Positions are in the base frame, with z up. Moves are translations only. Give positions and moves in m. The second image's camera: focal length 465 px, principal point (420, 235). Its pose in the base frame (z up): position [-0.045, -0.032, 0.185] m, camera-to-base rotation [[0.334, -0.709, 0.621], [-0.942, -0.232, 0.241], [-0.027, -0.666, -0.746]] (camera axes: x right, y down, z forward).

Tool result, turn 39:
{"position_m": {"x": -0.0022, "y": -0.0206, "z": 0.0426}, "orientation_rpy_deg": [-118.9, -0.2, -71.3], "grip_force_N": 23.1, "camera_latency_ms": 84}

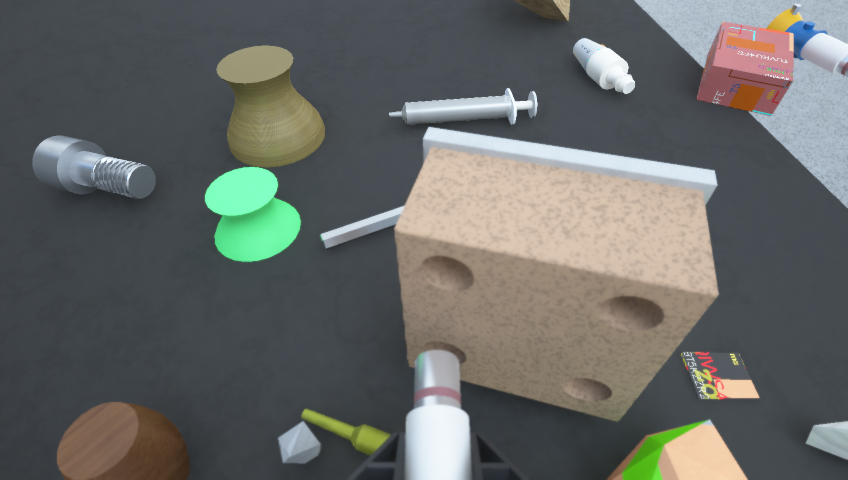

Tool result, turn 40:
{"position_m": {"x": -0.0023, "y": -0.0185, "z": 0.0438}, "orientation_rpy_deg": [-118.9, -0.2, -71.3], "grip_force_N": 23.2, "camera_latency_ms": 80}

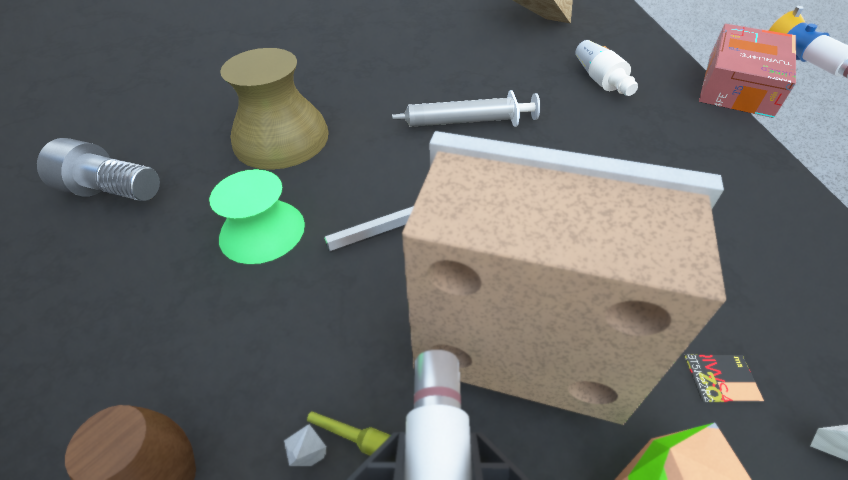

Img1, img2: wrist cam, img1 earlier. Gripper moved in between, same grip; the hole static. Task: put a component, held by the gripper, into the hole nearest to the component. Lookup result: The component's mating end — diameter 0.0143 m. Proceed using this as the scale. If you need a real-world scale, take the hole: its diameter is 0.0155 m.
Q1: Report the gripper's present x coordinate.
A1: -0.0023

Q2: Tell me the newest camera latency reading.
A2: 80 ms

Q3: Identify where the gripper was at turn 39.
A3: {"x": -0.0022, "y": -0.0206, "z": 0.0426}
